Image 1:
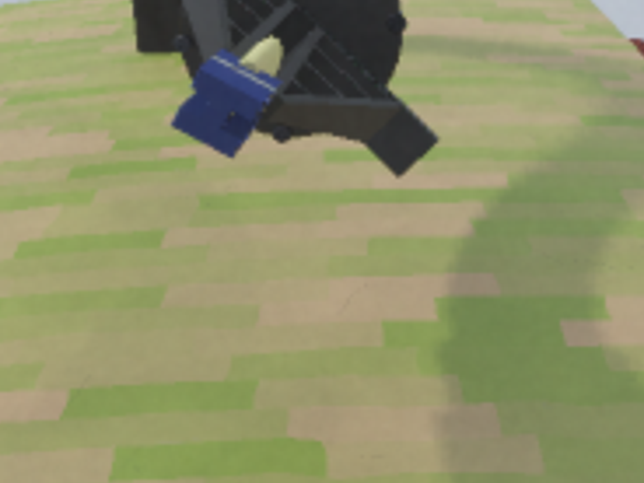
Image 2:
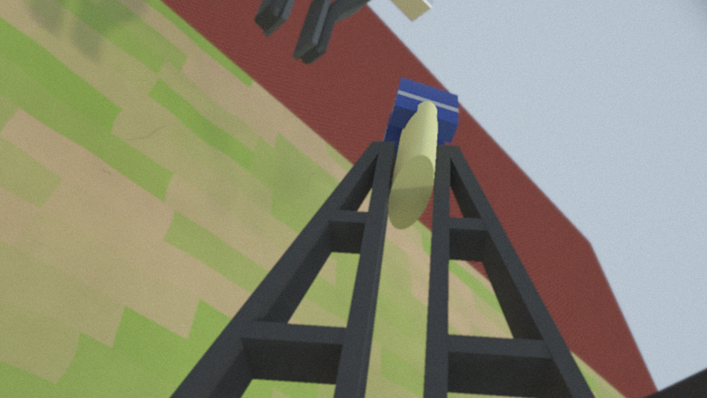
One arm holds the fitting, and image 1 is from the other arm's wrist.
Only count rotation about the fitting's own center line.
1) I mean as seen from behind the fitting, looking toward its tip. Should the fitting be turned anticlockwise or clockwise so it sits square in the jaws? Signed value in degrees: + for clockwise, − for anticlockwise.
-15

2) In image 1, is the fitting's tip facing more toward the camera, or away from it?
Toward
